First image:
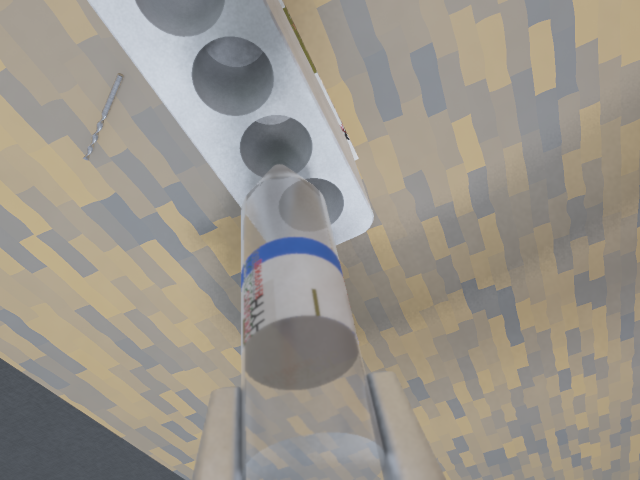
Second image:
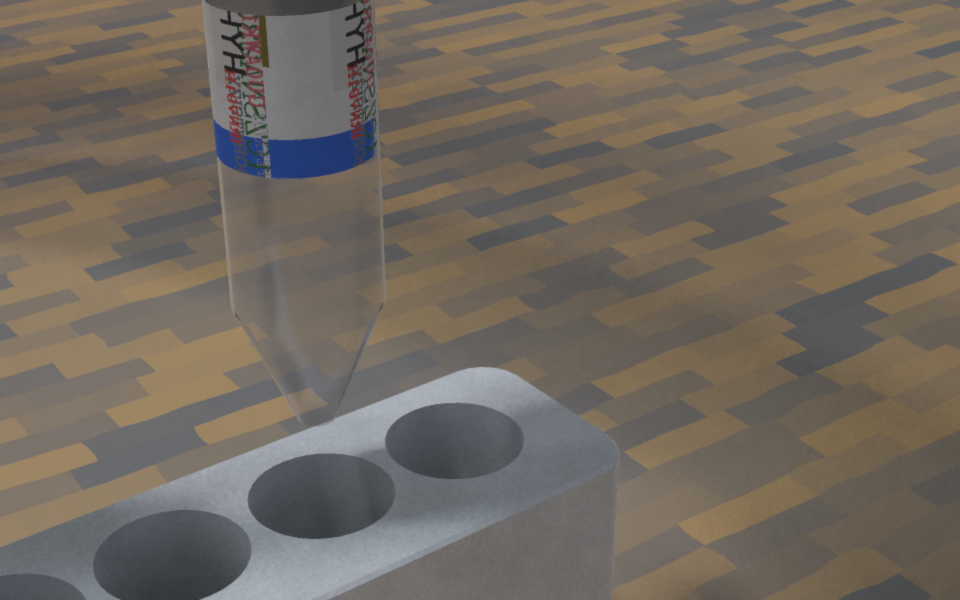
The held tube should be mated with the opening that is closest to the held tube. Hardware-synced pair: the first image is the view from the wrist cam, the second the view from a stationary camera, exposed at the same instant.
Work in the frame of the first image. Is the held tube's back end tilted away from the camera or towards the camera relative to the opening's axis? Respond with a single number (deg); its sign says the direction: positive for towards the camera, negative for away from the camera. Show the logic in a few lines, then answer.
If it were straight, the held tube would be seen about 32° from end-on
It's seen about 32° from end-on
Its back end leans 32 - 32 = 0°
=> 0
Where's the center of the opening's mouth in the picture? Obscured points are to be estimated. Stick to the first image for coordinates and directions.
(276, 148)
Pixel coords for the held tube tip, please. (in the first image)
(279, 172)
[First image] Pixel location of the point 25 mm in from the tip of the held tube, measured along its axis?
(284, 211)
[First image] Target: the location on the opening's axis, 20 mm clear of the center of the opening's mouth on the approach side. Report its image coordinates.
(279, 175)
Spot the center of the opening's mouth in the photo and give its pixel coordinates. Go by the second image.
(321, 494)
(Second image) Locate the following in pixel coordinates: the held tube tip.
(316, 416)
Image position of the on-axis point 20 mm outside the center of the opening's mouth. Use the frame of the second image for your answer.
(316, 409)
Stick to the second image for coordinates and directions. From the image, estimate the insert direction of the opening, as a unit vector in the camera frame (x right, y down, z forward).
[0.00, 0.88, 0.47]
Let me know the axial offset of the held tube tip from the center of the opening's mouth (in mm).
18.3
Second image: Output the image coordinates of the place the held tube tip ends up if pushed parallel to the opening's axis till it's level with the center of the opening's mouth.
(321, 494)
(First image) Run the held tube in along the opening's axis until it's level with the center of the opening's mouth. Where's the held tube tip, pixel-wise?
(276, 148)
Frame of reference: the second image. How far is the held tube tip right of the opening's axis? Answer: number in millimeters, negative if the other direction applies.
-0.1
